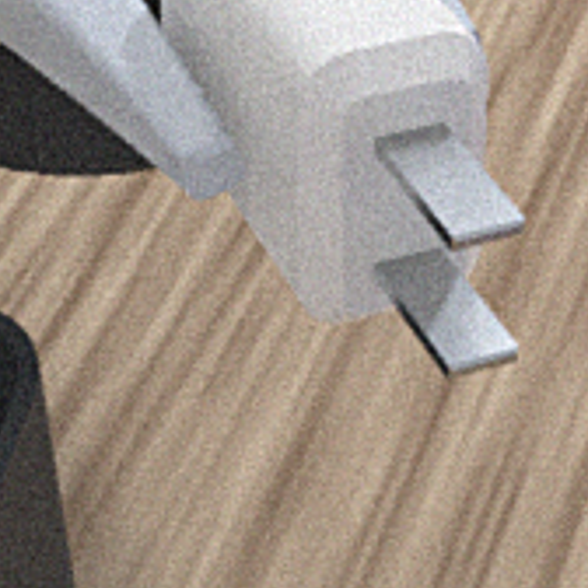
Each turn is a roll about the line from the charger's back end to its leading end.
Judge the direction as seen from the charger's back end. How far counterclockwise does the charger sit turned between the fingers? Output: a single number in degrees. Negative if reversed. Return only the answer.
14

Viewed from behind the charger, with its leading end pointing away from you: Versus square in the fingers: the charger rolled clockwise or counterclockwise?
Counterclockwise

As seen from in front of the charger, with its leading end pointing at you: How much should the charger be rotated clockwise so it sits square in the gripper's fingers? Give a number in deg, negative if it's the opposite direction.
-14
